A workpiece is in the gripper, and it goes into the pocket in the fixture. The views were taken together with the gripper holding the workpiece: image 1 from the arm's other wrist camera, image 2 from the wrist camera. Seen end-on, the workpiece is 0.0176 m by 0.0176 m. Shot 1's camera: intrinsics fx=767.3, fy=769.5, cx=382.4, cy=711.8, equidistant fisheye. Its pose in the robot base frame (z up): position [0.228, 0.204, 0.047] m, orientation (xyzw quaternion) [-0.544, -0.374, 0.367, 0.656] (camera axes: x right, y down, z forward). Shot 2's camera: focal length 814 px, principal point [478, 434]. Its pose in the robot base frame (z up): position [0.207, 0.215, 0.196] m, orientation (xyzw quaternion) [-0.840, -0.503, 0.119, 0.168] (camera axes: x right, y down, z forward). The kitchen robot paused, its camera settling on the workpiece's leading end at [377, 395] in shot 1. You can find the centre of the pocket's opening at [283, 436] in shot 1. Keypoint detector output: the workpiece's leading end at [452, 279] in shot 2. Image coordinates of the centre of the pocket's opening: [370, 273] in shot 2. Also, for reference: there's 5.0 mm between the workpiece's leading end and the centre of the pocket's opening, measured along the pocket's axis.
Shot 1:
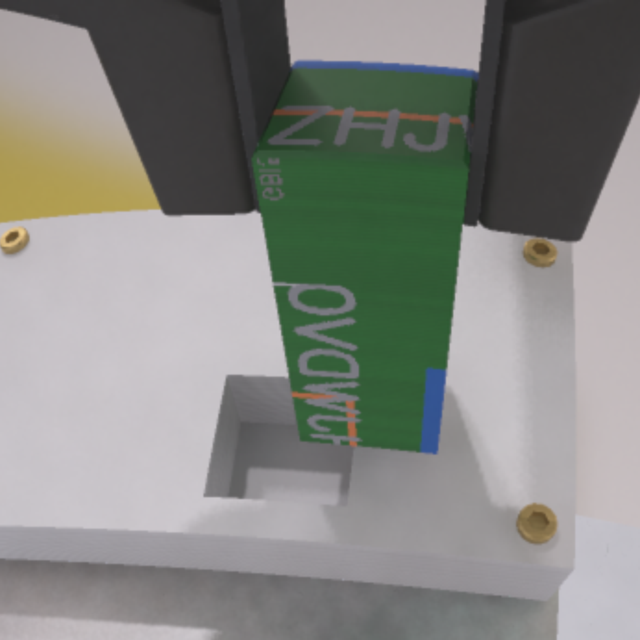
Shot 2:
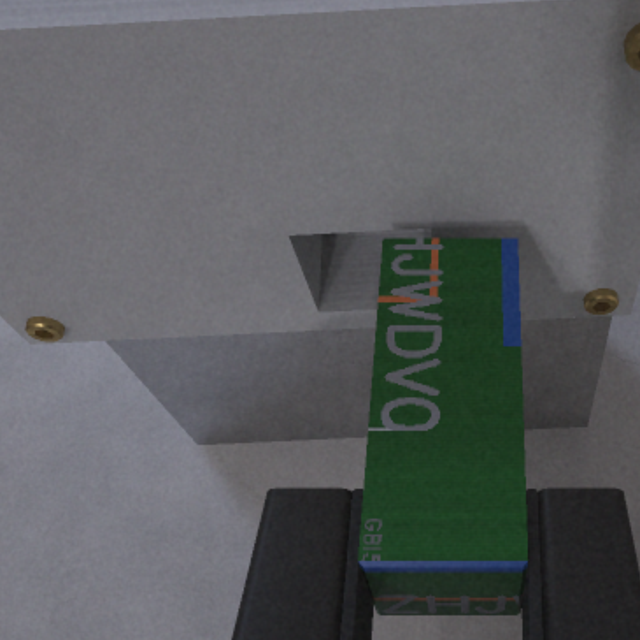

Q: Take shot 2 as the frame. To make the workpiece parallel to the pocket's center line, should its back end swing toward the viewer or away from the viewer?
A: away
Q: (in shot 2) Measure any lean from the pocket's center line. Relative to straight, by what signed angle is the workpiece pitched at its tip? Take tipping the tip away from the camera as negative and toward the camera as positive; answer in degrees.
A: -6°
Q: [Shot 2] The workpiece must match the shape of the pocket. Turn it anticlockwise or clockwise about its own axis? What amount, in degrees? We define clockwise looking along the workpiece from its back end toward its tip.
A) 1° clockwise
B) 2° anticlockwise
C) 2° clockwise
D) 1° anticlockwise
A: B
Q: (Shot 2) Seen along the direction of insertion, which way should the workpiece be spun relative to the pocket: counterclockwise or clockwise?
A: It should be spun counterclockwise.
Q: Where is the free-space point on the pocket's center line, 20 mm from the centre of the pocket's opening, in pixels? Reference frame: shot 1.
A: [267, 357]
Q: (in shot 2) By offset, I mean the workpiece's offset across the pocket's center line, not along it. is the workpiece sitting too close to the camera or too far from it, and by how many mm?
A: too close to the camera, 6 mm
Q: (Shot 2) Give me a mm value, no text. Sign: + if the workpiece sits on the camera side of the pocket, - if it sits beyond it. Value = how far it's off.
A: 6
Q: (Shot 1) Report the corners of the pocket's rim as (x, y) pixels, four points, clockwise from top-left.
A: [226, 374], [361, 382], [347, 506], [203, 496]
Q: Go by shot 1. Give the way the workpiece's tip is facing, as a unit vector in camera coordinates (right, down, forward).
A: [0.00, 0.23, 0.97]
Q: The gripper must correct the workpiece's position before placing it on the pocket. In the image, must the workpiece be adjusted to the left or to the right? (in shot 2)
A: To the left
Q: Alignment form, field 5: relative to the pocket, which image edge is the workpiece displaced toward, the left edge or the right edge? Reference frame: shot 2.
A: Right edge
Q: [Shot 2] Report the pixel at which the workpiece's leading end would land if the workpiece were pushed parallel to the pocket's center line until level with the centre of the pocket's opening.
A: [451, 249]
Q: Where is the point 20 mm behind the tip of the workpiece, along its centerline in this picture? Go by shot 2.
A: [449, 401]
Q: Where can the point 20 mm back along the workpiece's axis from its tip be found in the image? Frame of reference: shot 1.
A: [375, 291]
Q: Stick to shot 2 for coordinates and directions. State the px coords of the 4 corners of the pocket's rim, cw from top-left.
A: [288, 235], [430, 228], [441, 306], [318, 312]
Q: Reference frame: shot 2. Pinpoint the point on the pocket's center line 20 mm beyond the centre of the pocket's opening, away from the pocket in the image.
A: [368, 395]
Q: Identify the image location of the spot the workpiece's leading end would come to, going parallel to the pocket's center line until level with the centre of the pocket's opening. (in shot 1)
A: [376, 413]
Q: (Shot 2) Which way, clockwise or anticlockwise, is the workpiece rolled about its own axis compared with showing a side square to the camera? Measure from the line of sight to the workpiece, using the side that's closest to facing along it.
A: anticlockwise
